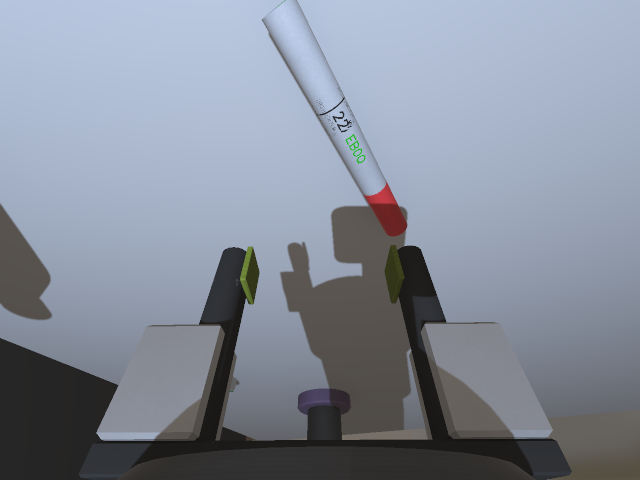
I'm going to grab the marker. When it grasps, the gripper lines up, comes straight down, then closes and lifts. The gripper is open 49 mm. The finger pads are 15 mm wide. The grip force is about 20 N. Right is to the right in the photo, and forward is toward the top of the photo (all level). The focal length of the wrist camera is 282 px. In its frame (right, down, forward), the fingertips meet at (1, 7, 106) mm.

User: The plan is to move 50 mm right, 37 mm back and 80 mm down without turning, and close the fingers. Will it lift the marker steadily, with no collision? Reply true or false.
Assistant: true
